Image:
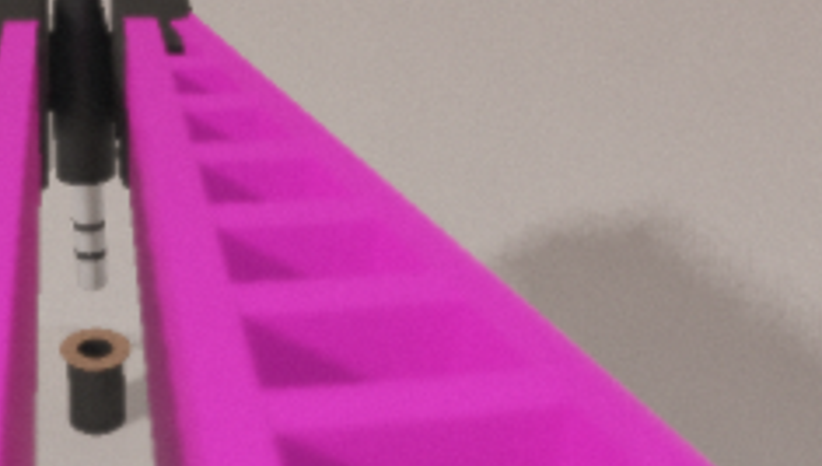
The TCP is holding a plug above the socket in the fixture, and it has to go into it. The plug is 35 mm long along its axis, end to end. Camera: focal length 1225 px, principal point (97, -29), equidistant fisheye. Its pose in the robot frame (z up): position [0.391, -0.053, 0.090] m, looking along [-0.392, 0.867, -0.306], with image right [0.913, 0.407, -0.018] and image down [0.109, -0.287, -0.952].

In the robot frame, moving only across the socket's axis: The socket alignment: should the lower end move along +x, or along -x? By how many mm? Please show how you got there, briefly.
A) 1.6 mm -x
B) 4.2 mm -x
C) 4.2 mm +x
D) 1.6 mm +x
Move right ≈ 0.2 mm, along [0.91, 0.42, 0.00]
Move to the far side ≈ -3.4 mm, along [-0.42, 0.91, 0.00]
x: 0.2 × 0.91 + -3.4 × -0.42 = 1.6 mm
Answer: D

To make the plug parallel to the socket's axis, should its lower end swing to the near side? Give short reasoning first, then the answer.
If it were straight, the plug would be seen about 58° from end-on
It's seen about 60° from end-on
Its back end leans 60 - 58 = 2° to the far side, so its lower end points to the near side
Answer: no

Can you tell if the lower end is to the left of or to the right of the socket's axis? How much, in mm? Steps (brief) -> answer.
Lower end at (92, 286), socket at (95, 348)
Gap along the axis ≈ 6.2 mm
Pushed straight in, it lands at (93, 331)
Its miss has a component of 1.6 px left
Scale that way ≈ 8.92 px/mm
Offset = 1.6 / 8.92 = 0.2 mm
Answer: left, 0.2 mm

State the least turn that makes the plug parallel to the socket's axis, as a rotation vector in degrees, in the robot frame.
[1, 2, 0]

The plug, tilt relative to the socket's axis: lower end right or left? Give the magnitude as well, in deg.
right, 1 degree

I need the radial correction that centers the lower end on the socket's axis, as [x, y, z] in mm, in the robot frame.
[1.6, -3.0, 0.0]

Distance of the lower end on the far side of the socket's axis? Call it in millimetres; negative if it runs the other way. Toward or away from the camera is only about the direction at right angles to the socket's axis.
3.4
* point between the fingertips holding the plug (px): (80, 36)
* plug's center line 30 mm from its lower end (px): (79, 30)
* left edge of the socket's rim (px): (77, 349)
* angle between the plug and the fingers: 92 degrees
